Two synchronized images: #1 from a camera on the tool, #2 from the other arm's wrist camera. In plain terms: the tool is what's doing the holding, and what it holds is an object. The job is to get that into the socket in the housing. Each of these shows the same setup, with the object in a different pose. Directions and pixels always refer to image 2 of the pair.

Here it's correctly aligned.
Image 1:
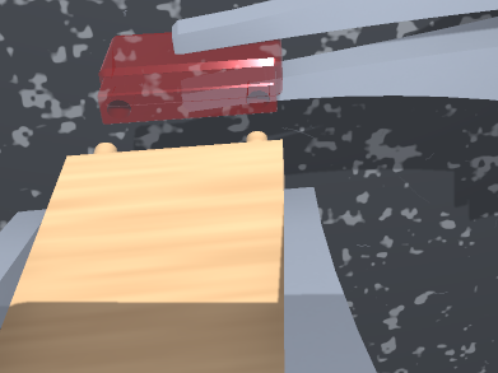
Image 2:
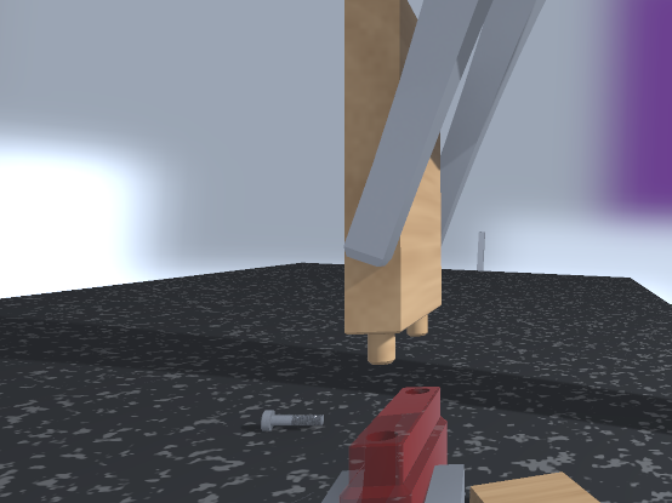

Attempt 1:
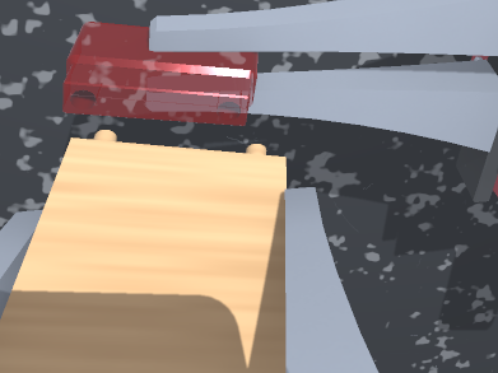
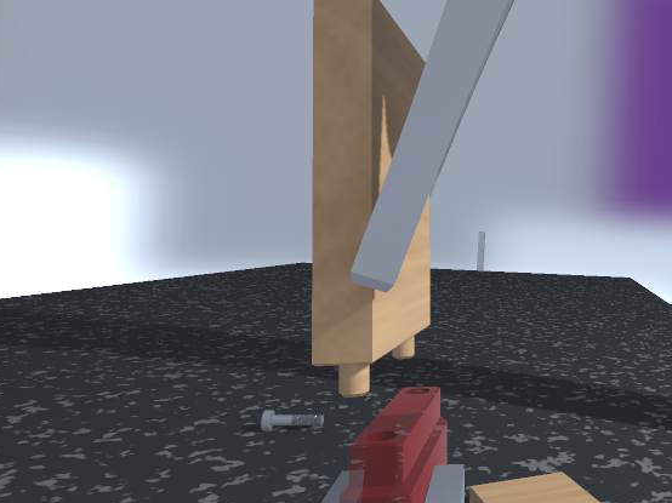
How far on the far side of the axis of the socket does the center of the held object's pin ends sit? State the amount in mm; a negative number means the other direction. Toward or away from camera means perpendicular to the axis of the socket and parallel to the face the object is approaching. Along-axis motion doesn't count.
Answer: -6.5
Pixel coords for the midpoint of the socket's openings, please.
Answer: (401, 410)
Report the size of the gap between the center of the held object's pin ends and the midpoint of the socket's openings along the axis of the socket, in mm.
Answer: 9.1

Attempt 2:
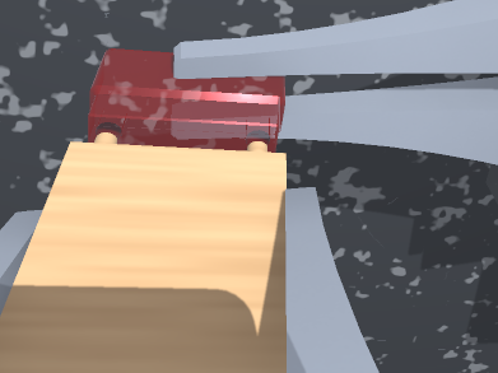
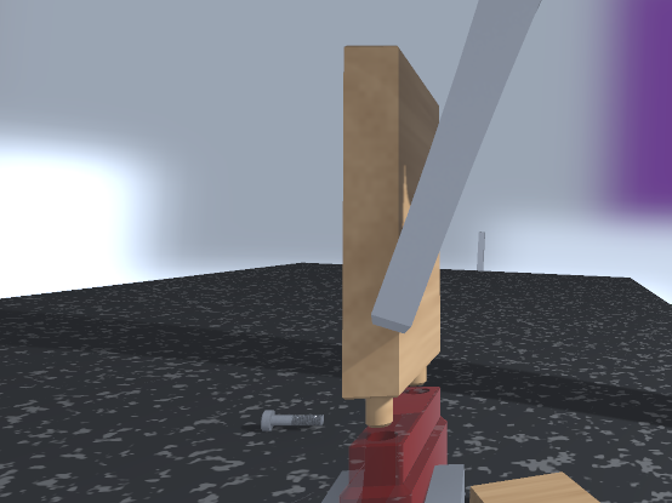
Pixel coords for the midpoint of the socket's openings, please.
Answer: (401, 410)
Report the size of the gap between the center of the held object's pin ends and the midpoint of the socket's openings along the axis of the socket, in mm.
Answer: 1.8

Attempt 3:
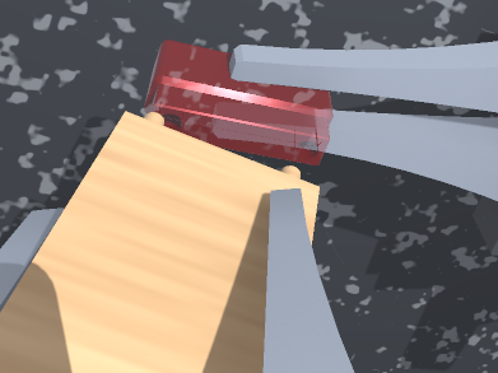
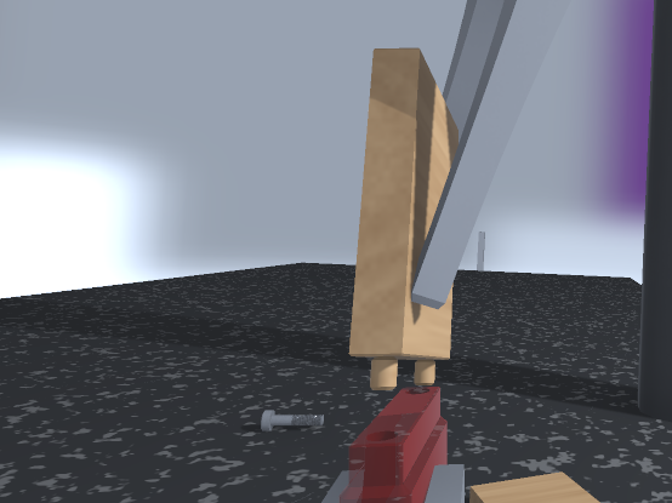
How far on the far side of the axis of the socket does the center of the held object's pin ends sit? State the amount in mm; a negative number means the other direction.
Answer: 3.6
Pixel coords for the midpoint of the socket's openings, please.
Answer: (401, 410)
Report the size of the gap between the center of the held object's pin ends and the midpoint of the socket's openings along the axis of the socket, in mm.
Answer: 3.8
